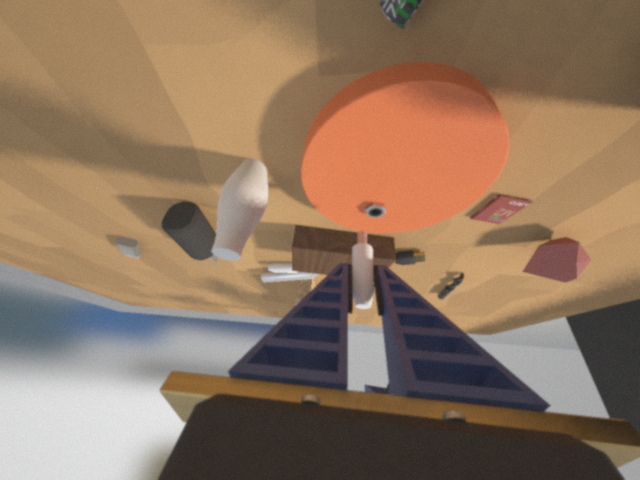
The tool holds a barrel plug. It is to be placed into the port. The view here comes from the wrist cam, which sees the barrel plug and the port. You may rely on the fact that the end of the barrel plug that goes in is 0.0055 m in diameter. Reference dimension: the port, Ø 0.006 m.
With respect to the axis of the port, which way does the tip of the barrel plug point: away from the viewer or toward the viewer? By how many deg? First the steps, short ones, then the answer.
If it were straight, the barrel plug would be seen about 58° from end-on
It's seen about 54° from end-on
Its back end leans 58 - 54 = 4° toward the viewer, so its tip points away from the viewer
Answer: 4 degrees away
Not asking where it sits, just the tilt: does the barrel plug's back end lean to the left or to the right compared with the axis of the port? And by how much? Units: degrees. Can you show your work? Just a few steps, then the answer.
Tip at x=362, y=232
30 mm back along its center line: x=362, y=280
If it were straight, that would be at x=362, y=281
The difference has a component of 0.5 px to the right
At about 1.98 px/mm, that's 0.5 / 1.98 = 0.3 mm
Its back end leans asin(0.3 / 30) = 1° that way, so its tip points to the left
Answer: 1 degree right
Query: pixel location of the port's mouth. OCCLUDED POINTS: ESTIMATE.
x=375, y=212
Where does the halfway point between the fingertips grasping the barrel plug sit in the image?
x=362, y=266
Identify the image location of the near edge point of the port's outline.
x=375, y=209
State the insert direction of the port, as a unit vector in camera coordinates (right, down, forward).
[0.09, -0.86, 0.50]
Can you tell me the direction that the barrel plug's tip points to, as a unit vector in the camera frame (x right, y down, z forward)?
[0.09, -0.83, 0.55]
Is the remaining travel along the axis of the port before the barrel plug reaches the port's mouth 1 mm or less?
No
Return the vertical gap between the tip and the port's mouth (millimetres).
13.3
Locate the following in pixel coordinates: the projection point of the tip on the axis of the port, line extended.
x=376, y=231
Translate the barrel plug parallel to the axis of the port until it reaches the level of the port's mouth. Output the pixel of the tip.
x=361, y=214
